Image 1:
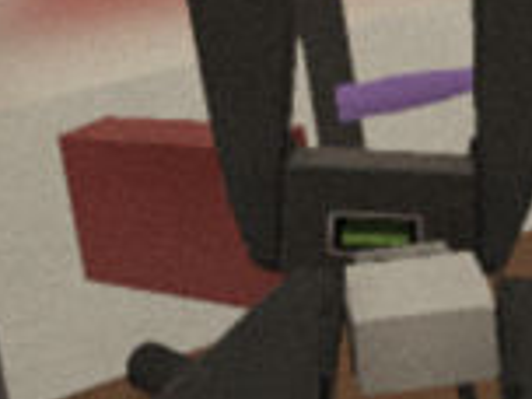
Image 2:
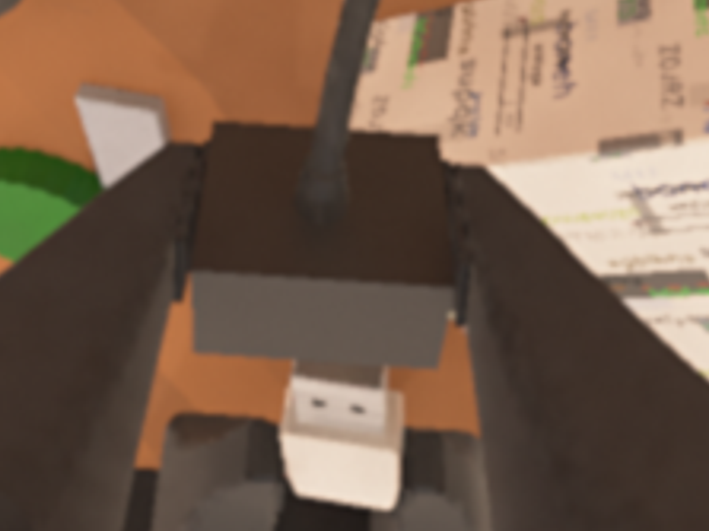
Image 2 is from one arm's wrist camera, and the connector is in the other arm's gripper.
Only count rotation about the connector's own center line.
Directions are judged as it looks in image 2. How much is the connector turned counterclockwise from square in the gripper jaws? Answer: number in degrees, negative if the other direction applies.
-8

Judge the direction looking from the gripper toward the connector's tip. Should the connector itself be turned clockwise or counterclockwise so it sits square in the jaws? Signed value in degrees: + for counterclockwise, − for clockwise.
-8
